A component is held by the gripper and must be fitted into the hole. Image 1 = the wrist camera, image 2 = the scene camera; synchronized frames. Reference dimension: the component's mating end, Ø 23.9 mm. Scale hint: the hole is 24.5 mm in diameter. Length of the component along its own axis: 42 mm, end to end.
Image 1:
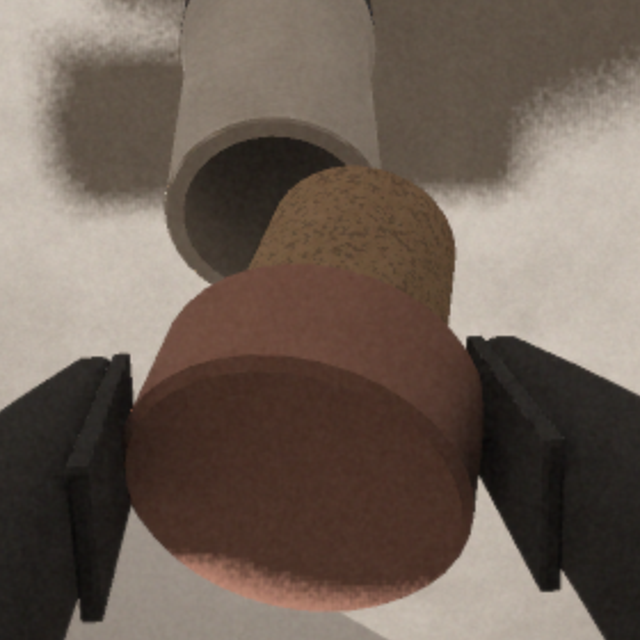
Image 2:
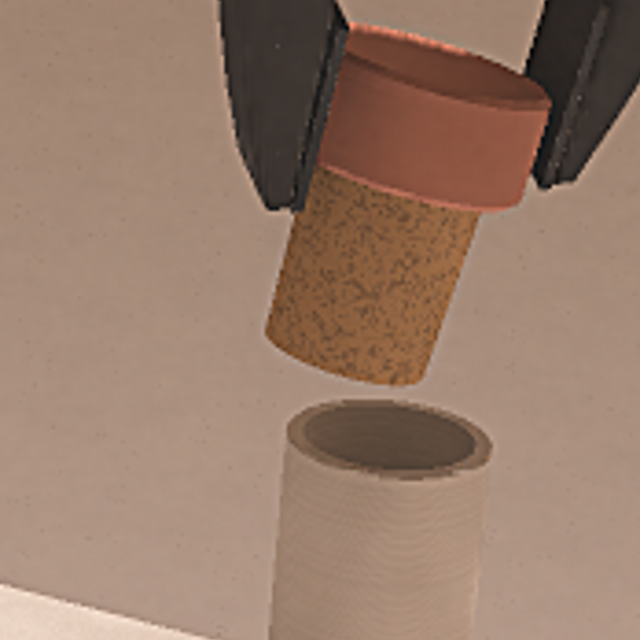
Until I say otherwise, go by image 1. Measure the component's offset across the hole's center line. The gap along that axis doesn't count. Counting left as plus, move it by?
11 mm
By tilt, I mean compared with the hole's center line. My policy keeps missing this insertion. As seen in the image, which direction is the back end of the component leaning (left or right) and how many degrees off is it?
Left, 12 degrees
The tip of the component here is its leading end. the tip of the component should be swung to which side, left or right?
left
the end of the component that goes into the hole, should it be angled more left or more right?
left
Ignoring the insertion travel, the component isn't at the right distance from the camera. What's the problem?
It's too close to the camera.
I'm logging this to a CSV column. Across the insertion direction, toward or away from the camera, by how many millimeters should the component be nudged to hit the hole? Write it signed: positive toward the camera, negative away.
-5
